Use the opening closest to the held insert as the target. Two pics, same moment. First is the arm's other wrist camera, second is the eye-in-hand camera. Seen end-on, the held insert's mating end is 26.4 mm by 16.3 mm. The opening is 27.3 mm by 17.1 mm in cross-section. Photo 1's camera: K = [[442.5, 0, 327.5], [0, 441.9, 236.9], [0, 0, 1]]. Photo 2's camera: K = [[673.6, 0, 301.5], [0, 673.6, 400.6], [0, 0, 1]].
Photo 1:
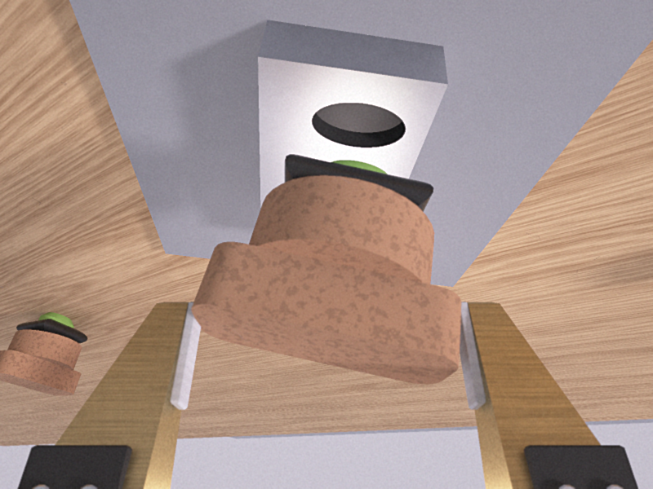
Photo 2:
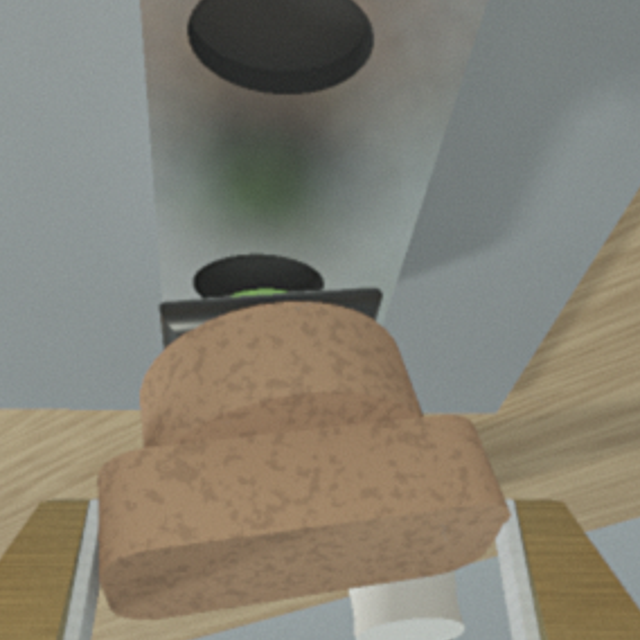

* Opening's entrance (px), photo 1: (358, 126)
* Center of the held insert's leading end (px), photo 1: (357, 174)
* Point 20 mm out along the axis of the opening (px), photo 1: (356, 179)
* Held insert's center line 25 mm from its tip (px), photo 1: (341, 249)
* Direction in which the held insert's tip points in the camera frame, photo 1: [0.19, -0.84, 0.51]
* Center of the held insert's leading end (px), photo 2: (257, 312)
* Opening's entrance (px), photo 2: (259, 285)
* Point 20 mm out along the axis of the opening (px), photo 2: (262, 361)
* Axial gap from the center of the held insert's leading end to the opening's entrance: 12.9 mm
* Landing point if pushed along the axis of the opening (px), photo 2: (255, 264)
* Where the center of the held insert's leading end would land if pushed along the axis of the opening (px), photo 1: (359, 141)
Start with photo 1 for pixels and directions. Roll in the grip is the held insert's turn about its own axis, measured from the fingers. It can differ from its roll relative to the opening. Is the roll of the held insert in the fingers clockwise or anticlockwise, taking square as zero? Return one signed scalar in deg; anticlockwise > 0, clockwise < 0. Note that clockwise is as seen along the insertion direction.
-6
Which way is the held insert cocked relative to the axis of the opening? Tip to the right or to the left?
Right
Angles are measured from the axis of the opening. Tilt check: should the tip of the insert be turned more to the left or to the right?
left
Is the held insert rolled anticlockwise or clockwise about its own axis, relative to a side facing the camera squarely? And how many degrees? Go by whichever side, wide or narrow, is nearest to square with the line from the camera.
1° clockwise
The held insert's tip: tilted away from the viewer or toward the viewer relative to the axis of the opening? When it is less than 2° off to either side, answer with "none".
none
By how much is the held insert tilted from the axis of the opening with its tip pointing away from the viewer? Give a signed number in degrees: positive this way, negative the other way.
-1
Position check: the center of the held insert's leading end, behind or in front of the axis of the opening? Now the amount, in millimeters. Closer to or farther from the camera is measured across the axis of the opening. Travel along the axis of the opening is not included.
5.9 mm behind
